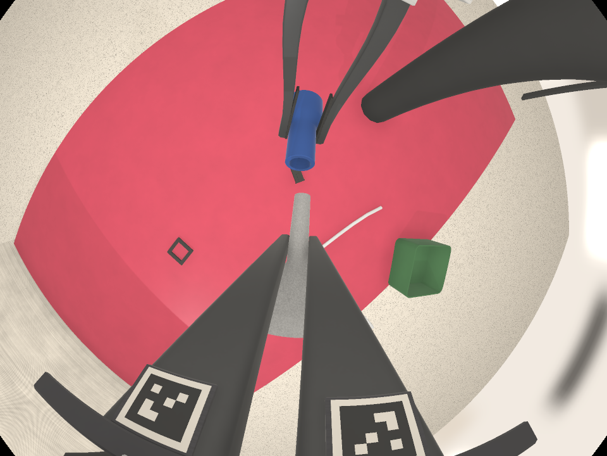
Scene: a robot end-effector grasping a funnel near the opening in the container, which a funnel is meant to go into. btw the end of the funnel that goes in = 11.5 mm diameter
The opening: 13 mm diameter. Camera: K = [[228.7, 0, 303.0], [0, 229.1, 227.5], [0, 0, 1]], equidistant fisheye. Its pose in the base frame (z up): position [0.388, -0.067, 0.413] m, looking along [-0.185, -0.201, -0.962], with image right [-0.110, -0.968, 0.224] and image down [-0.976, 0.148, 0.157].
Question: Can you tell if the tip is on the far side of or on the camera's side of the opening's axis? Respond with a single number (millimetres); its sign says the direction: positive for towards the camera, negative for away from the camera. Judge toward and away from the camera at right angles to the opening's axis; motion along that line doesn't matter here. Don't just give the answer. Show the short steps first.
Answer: Tip at (302, 195), opening at (299, 163)
Gap along the axis ≈ 19.4 mm
Pushed straight in, it lands at (304, 167)
Its miss has a component of 3.2 px away from the camera
Scale that way ≈ 0.86 px/mm
Offset = 3.2 / 0.86 = 3.7 mm
Answer: -3.7

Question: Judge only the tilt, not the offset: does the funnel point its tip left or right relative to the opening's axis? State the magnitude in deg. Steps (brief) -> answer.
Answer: Tip at (302, 195)
50 mm back along its center line: (295, 283)
If it were straight, that would be at (296, 283)
The difference has a component of 1.4 px left
At about 1.89 px/mm, that's 1.4 / 1.89 = 0.7 mm
Its back end leans asin(0.7 / 50) = 1° that way, so its tip points right
Answer: right, 1 deg

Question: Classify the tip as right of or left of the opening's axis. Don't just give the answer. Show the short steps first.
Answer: Tip at (302, 195), opening at (299, 163)
Gap along the axis ≈ 19.4 mm
Pushed straight in, it lands at (304, 167)
Its miss has a component of 4.8 px right
Scale that way ≈ 1.65 px/mm
Offset = 4.8 / 1.65 = 2.9 mm
Answer: right

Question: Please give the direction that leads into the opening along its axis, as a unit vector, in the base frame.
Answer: [0.88, -0.25, -0.41]

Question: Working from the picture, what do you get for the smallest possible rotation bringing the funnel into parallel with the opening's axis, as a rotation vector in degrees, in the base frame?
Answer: [1, 3, 0]

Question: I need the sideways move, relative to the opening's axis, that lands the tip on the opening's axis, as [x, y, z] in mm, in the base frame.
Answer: [2.2, 3.2, 2.7]

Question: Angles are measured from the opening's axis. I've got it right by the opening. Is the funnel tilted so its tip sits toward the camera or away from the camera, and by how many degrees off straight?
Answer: Tip toward the camera, 3°

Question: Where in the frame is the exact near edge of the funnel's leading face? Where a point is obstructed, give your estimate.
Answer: (302, 192)

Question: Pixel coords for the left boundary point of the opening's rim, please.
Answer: (289, 163)

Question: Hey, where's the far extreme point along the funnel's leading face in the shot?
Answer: (302, 198)

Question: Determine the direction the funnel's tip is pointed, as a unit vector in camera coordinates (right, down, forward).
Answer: [0.08, -0.97, 0.23]
